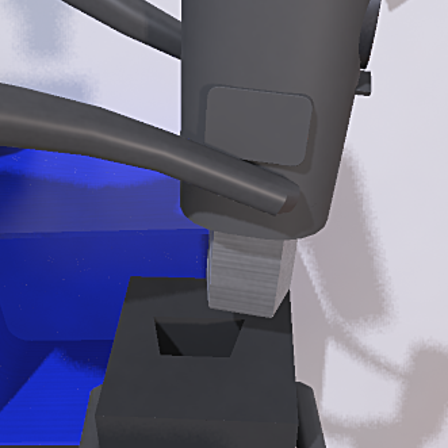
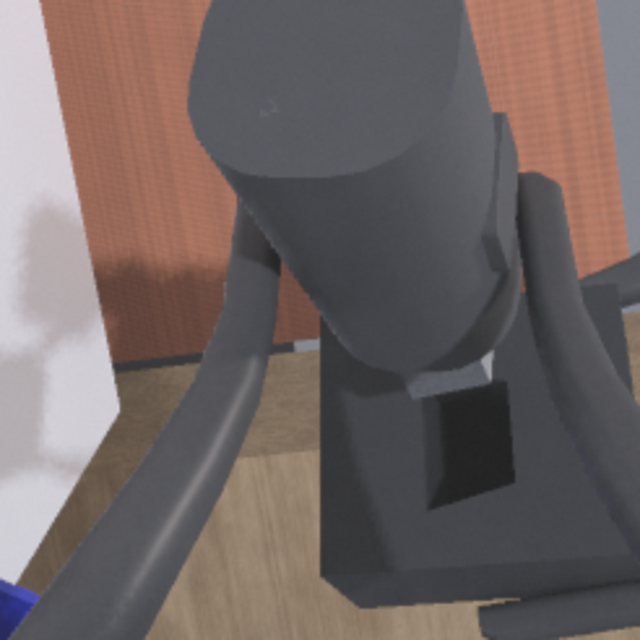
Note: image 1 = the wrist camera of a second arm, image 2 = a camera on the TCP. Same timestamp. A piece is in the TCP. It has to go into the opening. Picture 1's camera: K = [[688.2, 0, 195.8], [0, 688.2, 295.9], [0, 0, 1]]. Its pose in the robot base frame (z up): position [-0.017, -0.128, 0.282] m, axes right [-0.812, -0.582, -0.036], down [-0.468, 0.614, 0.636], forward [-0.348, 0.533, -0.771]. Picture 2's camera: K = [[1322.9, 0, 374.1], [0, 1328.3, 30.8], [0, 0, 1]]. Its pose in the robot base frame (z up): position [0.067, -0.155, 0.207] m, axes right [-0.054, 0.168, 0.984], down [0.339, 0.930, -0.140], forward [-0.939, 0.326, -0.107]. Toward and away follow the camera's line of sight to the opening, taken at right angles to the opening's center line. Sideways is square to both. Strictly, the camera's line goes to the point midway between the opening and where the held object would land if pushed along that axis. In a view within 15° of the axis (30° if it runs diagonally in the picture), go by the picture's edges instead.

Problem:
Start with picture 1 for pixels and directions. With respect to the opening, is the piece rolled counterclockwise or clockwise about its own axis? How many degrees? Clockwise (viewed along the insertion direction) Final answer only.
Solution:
clockwise, 7°

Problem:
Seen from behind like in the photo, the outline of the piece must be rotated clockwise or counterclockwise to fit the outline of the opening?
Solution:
counterclockwise

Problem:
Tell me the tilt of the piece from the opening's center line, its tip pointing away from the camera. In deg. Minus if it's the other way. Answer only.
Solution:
-1

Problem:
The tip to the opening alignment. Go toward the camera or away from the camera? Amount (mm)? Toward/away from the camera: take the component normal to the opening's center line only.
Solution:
away, 1 mm

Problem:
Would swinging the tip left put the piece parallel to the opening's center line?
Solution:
no

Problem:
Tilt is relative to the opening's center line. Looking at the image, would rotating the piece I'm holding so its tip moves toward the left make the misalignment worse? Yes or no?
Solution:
Yes

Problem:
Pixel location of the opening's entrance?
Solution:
(197, 336)

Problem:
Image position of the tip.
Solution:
(243, 298)

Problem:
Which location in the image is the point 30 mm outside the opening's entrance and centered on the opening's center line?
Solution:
(193, 180)

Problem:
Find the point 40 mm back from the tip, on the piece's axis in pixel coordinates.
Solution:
(272, 49)

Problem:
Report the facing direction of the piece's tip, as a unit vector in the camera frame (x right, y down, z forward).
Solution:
[-0.05, 0.81, 0.59]

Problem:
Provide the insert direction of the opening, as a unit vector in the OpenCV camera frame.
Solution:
[0.02, 0.80, 0.60]

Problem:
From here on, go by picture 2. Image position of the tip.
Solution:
(456, 340)

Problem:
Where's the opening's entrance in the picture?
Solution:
(467, 434)

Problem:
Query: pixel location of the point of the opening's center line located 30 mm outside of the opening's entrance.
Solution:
(418, 346)

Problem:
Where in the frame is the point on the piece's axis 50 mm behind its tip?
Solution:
(347, 97)

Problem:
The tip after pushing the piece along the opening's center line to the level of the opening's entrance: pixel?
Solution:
(469, 367)

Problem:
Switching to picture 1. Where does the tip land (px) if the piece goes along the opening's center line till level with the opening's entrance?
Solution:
(242, 340)

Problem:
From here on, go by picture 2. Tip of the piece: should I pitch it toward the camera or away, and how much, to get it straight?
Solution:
Away, 4°

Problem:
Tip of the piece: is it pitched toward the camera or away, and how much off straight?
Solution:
Toward, 4°
